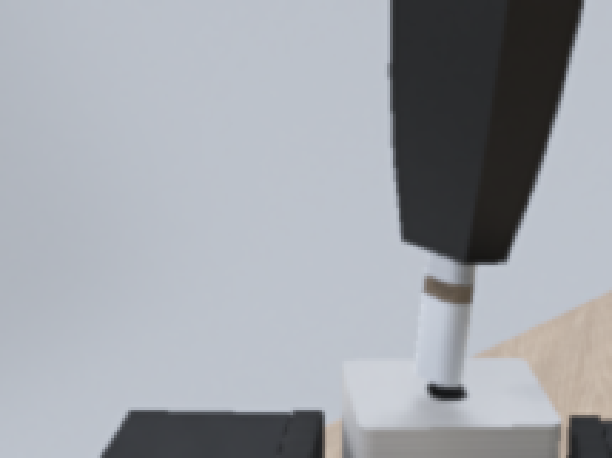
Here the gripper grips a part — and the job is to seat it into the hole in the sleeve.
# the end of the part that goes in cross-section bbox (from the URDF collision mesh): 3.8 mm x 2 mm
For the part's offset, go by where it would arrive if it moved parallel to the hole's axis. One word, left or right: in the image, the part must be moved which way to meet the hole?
right
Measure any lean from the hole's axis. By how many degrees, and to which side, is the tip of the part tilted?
5° to the left
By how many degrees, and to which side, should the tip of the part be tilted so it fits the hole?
5° to the right
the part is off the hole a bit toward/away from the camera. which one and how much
toward, 2.1 mm
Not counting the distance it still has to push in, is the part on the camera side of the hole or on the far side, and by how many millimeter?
On the camera side, 2.1 mm.
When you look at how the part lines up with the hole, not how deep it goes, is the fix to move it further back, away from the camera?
Yes
